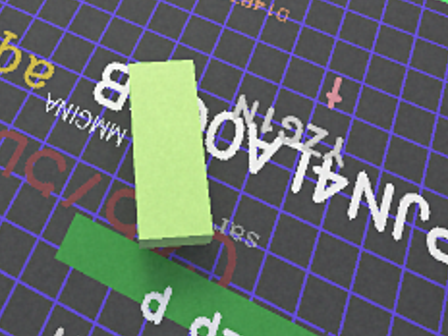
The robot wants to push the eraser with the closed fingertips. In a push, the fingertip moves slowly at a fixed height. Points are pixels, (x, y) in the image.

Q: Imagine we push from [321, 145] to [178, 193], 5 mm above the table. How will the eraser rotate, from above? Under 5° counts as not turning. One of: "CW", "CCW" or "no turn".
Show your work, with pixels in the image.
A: In the image, it goes mostly left.
The center of mass is at [167, 149].
The push's line passes below the center of mass.
Pushing left, below the center of mass, turns it clockwise.
Answer: CW
